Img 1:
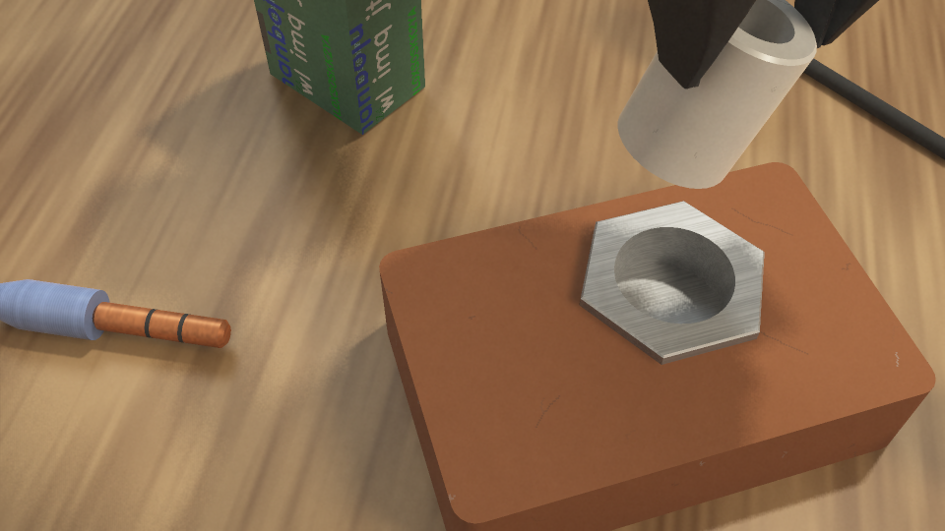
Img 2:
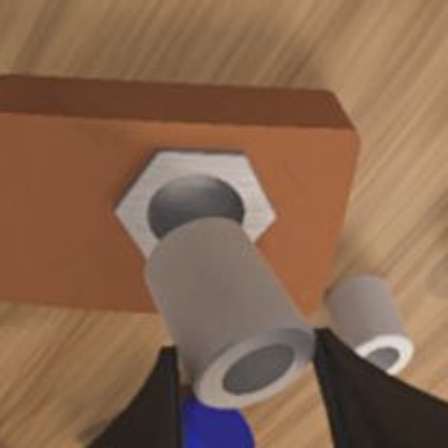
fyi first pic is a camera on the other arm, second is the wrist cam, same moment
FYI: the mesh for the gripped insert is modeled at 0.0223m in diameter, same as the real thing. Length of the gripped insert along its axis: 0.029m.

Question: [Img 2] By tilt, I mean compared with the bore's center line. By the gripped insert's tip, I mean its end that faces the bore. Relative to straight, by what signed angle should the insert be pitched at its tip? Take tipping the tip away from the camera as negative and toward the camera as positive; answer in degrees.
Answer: -5°
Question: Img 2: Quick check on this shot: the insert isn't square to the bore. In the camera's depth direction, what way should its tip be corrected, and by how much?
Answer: Away from the camera, 5°
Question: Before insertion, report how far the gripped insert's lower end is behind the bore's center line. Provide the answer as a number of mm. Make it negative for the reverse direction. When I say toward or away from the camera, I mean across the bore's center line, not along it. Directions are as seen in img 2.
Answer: -9
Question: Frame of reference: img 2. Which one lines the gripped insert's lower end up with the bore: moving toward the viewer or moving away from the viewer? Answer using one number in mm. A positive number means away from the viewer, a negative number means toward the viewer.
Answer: +9
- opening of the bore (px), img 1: [674, 273]
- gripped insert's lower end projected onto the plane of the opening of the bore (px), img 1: [649, 240]
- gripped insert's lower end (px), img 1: [673, 143]
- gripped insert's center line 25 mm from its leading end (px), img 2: [249, 353]
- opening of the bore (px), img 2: [196, 215]
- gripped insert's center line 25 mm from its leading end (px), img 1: [744, 36]
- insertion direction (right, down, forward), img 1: [0.00, 0.60, 0.80]
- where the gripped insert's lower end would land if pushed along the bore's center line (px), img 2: [193, 184]
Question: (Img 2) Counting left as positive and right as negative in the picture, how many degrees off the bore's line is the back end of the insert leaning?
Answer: -18°
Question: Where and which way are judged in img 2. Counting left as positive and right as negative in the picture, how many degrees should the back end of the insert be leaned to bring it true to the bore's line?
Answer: 18°
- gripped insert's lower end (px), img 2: [198, 261]
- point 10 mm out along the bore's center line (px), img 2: [197, 240]
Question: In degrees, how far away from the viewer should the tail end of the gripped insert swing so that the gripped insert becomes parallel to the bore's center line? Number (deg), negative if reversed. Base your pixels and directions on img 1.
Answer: -9
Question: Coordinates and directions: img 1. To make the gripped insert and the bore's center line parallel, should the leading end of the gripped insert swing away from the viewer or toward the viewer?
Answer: away
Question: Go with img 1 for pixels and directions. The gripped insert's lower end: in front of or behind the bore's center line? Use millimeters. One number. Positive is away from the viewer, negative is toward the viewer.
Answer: +7
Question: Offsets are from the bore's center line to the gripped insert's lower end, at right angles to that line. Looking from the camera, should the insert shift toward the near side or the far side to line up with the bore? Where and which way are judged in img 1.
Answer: Near side
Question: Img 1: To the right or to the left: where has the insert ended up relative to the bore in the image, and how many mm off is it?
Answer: To the left, 7 mm
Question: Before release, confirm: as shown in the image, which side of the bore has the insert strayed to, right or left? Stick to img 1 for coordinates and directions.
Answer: Left
